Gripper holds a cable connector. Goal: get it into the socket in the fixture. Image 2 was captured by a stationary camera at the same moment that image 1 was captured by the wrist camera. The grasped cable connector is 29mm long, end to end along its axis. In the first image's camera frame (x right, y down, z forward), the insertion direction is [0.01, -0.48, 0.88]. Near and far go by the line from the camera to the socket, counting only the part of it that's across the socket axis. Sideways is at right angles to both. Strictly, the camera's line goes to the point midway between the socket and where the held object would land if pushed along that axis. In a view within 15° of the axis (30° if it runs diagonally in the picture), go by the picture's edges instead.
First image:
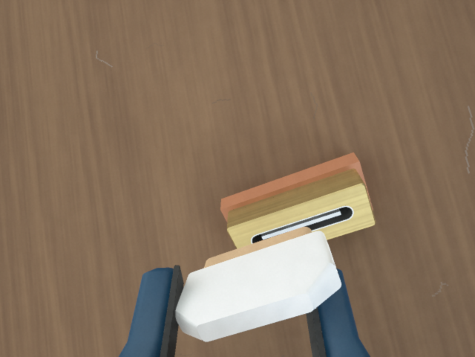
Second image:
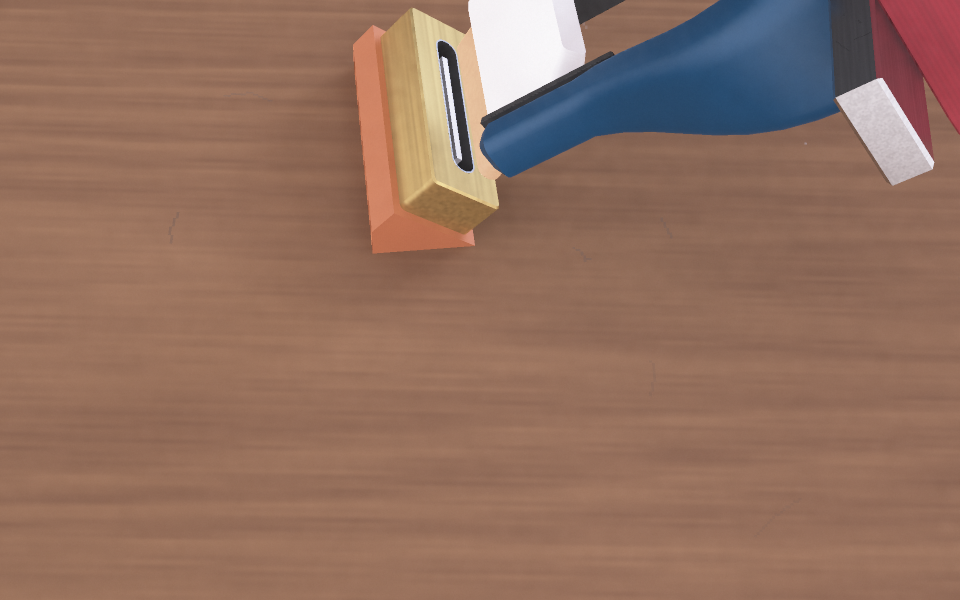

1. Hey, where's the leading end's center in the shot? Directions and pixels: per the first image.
[257, 249]

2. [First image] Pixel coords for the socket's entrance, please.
[300, 227]

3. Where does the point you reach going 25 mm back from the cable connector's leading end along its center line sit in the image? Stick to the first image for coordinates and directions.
[254, 305]

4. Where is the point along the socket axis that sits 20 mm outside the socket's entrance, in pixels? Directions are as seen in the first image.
[312, 274]

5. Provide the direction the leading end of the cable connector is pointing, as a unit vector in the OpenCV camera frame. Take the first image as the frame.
[0.08, -0.30, 0.95]

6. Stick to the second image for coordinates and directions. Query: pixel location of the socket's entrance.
[454, 104]

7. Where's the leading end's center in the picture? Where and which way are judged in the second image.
[477, 110]

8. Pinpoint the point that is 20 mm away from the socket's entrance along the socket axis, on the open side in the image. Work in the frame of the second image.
[525, 41]

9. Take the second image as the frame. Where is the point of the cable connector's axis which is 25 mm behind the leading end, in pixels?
[549, 14]

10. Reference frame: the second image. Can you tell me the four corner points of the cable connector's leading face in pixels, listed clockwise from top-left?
[455, 43], [475, 49], [500, 181], [478, 176]

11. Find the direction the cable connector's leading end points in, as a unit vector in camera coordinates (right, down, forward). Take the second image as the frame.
[-0.47, 0.53, 0.70]

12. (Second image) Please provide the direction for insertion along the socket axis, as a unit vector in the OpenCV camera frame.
[-0.65, 0.48, 0.59]

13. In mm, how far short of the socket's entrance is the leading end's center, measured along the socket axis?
11.1 mm

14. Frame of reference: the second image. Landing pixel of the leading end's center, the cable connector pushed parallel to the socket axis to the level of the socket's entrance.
[437, 144]

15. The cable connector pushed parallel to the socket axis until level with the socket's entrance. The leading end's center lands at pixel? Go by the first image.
[256, 225]

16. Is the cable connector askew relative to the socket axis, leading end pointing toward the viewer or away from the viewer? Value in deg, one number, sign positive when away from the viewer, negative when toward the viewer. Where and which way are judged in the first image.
12

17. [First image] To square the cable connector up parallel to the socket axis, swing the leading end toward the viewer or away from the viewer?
toward

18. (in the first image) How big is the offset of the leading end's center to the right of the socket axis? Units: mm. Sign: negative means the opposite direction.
-13.4

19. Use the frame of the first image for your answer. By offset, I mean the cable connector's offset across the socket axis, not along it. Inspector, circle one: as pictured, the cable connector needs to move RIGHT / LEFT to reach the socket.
Right

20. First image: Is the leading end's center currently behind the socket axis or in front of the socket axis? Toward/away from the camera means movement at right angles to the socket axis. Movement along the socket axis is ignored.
in front

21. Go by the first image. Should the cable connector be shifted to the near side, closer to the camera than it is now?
No

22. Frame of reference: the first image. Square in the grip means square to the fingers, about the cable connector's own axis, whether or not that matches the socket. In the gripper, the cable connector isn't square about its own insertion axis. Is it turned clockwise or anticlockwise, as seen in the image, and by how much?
anticlockwise, 21°

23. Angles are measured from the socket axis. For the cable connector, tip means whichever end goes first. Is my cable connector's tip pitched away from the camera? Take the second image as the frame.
Yes.

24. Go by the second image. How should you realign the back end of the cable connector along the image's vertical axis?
Tilt it down

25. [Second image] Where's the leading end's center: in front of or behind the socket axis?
in front

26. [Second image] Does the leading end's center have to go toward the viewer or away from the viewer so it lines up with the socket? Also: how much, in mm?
away, 13.3 mm
